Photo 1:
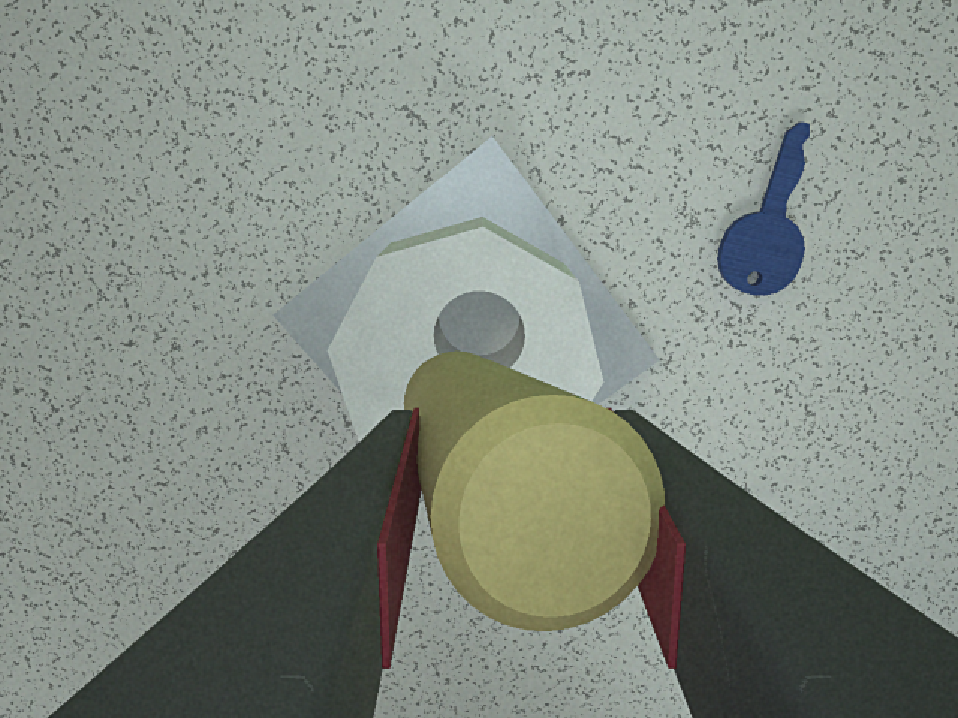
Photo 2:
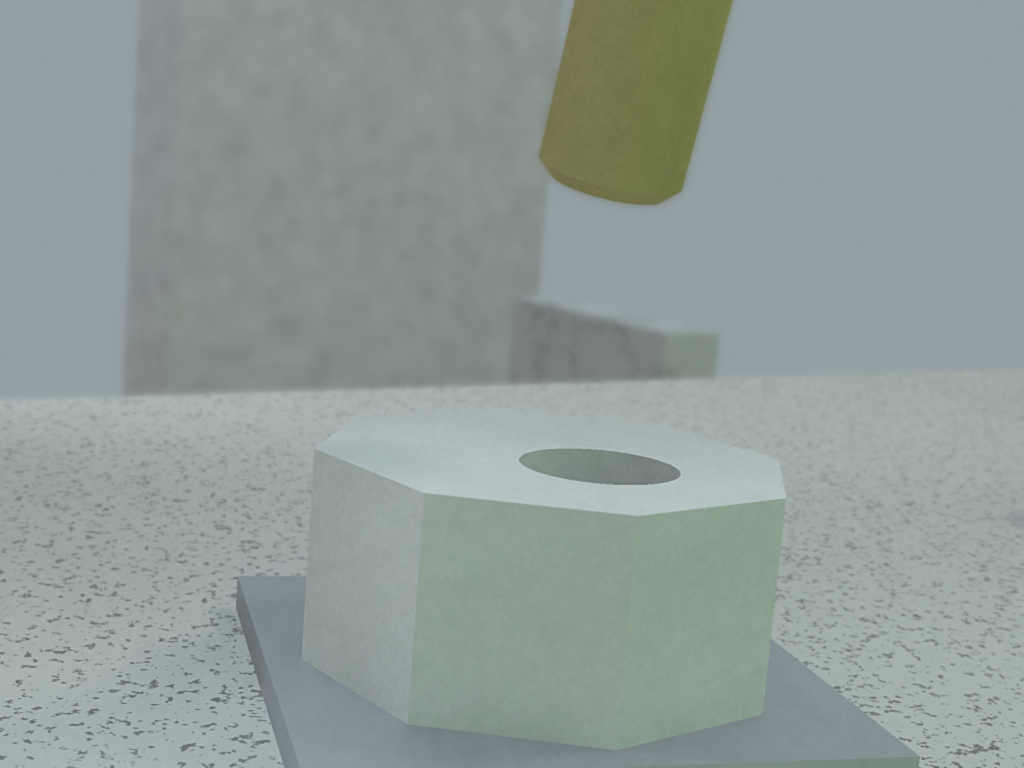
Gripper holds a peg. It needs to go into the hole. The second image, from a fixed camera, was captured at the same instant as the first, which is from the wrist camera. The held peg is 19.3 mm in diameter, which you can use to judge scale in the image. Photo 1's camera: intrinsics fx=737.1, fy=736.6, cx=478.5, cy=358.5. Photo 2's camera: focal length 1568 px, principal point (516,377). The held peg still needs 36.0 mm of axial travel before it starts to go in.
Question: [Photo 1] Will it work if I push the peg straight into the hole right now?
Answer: No. Tilt the peg's back end 7° left and 12° down in the image, pivoting on its leading end. Move the peg 4 mm right and 4 mm up in the image. Then guide it straight in.
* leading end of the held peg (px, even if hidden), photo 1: (455,402)
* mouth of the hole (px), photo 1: (479,336)
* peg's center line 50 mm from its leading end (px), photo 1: (497,451)
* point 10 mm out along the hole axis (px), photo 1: (479,346)
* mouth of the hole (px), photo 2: (599,465)
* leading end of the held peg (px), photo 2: (607,186)
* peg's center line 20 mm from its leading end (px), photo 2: (644,35)
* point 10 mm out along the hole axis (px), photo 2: (606,390)
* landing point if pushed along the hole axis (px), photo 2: (583,455)
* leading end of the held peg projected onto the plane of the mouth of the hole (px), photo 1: (460,352)
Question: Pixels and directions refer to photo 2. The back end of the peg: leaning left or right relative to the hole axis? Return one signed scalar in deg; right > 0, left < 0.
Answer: 9
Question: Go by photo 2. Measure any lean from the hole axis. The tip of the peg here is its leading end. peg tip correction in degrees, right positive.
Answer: 9
